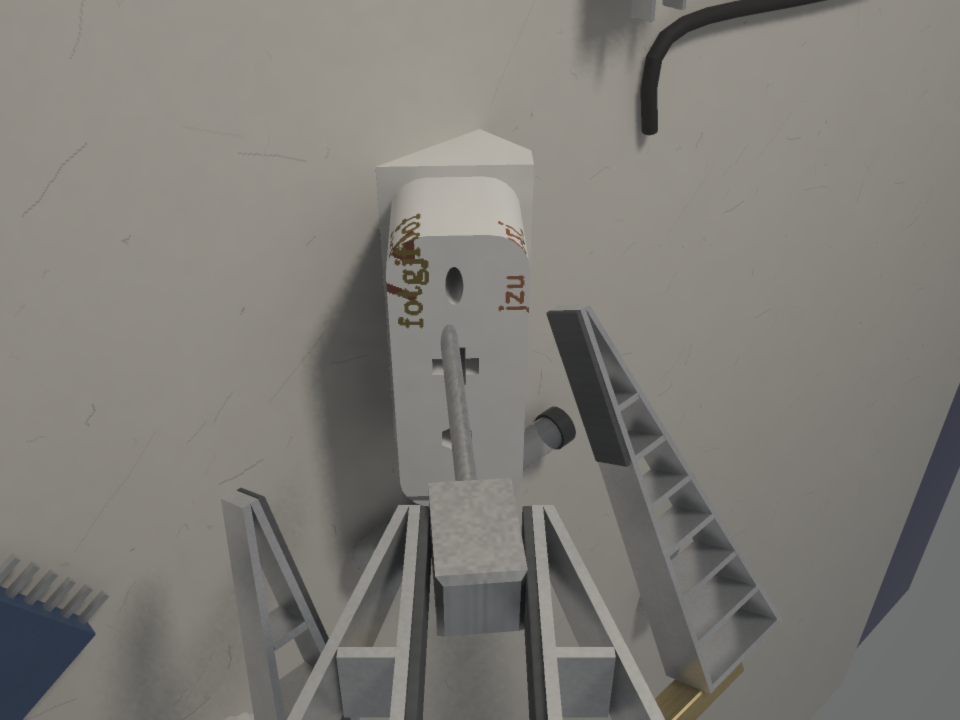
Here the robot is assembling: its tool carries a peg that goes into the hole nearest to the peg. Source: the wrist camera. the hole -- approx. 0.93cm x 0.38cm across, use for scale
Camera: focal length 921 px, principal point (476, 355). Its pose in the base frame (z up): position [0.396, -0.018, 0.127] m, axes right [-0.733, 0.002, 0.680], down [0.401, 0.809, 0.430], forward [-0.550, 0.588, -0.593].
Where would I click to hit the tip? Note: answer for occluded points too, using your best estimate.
(449, 342)

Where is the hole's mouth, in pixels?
(454, 286)

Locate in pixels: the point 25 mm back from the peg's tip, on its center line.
(459, 425)

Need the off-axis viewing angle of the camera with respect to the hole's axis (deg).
31.7

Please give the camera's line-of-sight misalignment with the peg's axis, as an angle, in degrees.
34.9

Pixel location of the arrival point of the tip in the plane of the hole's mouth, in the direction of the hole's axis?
(448, 290)

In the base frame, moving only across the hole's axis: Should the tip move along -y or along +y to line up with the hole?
-y

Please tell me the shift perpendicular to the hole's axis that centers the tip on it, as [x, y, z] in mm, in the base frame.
[-1.0, -1.1, 0.9]

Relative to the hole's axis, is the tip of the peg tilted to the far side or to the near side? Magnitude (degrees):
0.4 degrees to the far side

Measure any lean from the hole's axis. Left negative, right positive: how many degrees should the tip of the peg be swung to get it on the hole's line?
3.2°

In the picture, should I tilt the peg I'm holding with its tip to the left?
No

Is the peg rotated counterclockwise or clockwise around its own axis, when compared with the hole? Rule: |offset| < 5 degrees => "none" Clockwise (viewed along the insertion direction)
none

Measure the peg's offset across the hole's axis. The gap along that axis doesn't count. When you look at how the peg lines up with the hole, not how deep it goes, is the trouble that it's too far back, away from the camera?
Yes

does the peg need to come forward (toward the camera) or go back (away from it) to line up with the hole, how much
forward, 1.1 mm

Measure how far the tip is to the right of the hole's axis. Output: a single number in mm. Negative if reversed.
-1.3

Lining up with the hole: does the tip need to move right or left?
Right

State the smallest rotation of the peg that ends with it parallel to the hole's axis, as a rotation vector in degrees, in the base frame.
[0, 3, 0]
